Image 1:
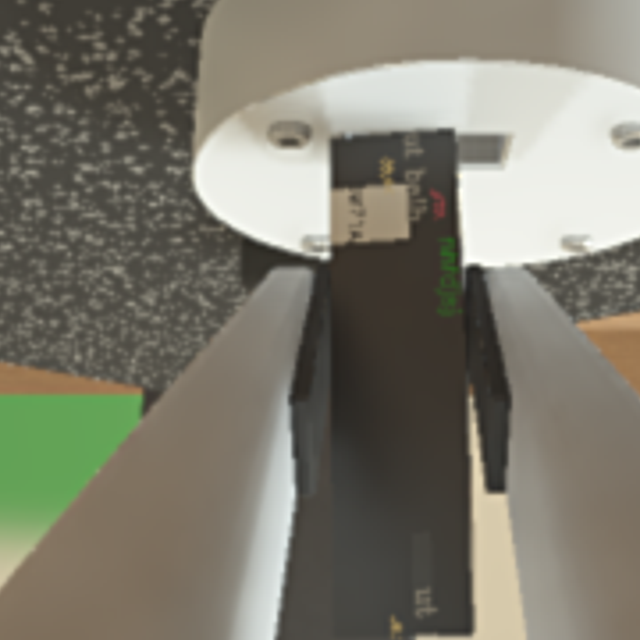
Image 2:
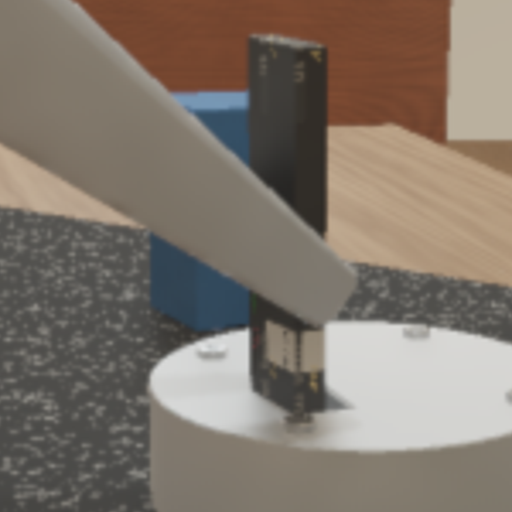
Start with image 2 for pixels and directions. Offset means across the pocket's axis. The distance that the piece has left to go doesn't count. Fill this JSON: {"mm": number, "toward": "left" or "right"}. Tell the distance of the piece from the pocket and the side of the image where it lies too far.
{"mm": 2.5, "toward": "left"}
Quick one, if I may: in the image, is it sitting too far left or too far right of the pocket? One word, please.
left
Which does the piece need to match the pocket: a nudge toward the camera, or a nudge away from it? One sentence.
It needs a nudge away from the camera.
